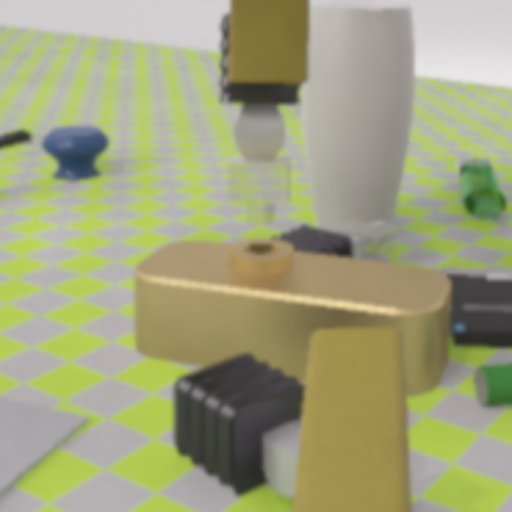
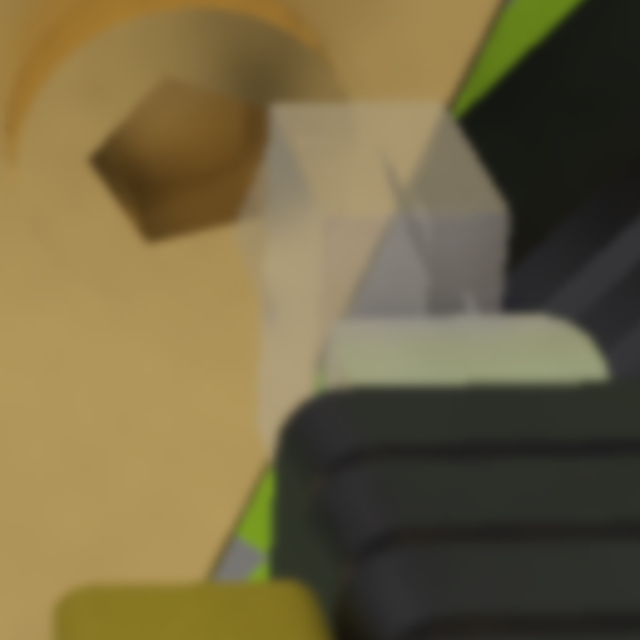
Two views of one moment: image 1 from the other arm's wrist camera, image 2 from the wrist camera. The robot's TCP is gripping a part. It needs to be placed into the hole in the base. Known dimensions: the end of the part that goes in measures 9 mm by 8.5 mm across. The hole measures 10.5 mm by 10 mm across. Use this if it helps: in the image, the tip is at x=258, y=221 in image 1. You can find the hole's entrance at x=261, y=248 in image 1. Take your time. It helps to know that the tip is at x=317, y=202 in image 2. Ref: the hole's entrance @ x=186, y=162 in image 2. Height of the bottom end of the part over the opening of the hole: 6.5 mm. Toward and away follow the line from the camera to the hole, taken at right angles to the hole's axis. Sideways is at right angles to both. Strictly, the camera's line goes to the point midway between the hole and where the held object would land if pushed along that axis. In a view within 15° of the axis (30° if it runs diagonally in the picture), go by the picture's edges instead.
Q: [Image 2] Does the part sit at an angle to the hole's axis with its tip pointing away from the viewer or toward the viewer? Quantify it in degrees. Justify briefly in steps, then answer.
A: Tip at x=317, y=202
30 mm back along its center line: x=466, y=526
If it were straight, that would be at x=466, y=526
The difference has a component of 0.0 px away from the viewer
At about 19.71 px/mm, that's 0.0 / 19.71 = 0.0 mm
Its back end leans asin(0.0 / 30) = 0° that way
So: 0°
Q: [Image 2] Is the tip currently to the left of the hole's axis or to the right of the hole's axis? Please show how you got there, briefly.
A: Tip at x=317, y=202, hole at x=186, y=162
Gap along the axis ≈ 6.5 mm
Pushed straight in, it lands at x=292, y=148
Its miss has a component of 103.4 px to the right
Scale that way ≈ 18.38 px/mm
Offset = 103.4 / 18.38 = 5.6 mm
So: Right
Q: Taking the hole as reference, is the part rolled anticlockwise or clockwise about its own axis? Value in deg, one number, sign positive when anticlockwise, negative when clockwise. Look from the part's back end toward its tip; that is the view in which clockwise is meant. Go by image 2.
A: 21
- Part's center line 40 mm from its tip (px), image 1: x=260, y=90
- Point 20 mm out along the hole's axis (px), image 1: x=262, y=183
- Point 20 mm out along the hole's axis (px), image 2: x=255, y=346
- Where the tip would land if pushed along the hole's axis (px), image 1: x=258, y=242
